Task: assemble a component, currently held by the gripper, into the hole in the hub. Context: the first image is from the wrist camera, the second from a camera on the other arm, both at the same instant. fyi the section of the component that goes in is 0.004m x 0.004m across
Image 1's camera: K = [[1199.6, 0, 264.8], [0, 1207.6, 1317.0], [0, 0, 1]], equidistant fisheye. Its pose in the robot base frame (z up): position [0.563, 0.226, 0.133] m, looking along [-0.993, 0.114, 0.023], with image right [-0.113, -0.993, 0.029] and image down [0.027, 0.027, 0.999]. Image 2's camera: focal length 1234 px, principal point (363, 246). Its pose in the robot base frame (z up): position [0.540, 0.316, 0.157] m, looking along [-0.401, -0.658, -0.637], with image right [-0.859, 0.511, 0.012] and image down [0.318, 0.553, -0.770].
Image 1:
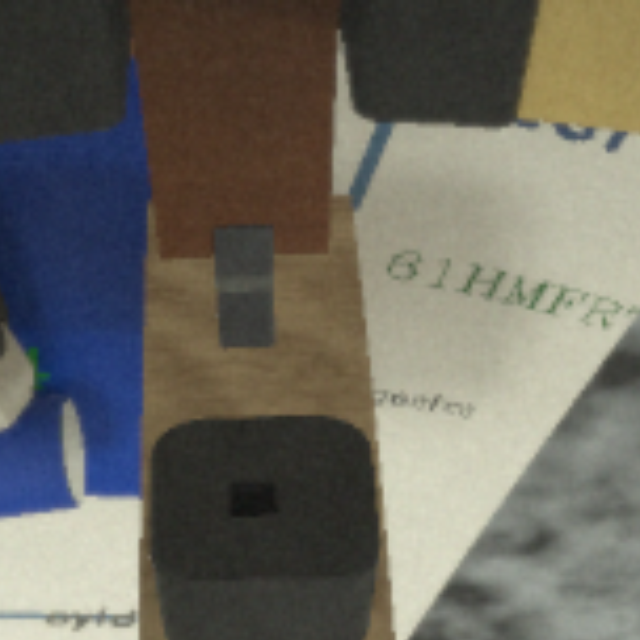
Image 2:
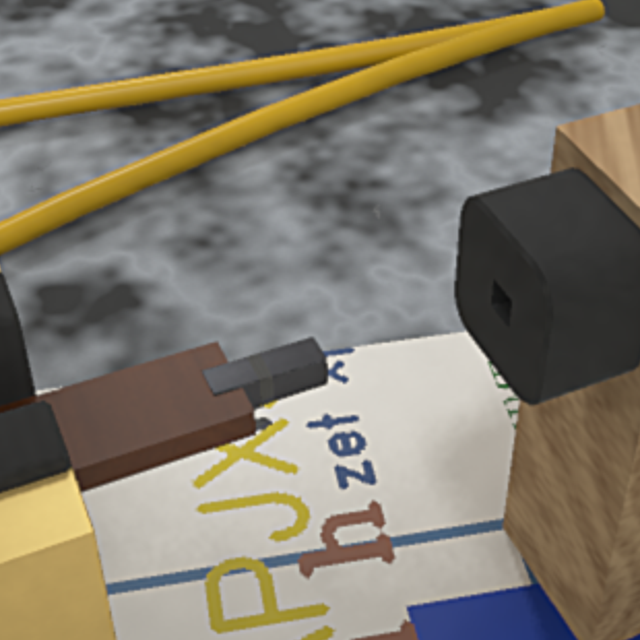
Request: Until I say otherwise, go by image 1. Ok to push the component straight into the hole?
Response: Yes. It's lined up and straight, so push it straight in.
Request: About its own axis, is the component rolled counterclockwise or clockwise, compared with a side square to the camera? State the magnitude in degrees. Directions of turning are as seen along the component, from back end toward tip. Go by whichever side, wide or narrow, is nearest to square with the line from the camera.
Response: Can't tell exactly from this view: somewhere between 9° clockwise and 21° counterclockwise. A closer look or another angle would help.
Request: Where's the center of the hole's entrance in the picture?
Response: (252, 498)
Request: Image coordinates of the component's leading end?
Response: (246, 331)
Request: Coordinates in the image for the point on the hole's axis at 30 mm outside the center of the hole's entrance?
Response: (244, 258)
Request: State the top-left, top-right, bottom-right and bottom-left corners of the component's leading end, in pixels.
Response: (219, 315), (273, 313), (275, 347), (219, 349)
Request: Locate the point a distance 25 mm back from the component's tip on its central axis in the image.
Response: (237, 67)
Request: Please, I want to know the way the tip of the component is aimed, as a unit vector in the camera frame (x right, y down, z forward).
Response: [0.01, -0.02, 1.00]
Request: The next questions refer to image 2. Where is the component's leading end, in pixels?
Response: (320, 360)
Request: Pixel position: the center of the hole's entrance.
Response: (501, 303)
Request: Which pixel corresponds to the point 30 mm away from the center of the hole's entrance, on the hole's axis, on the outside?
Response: (251, 382)
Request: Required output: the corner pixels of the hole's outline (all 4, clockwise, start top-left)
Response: (493, 278), (512, 301), (509, 328), (490, 305)
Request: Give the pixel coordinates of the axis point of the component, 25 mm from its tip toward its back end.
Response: (91, 432)
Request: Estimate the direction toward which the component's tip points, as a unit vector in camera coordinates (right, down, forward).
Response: [0.91, -0.26, 0.33]
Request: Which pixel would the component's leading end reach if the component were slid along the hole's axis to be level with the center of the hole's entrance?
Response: (501, 303)
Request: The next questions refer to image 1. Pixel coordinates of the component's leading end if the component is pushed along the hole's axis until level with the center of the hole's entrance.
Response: (252, 498)
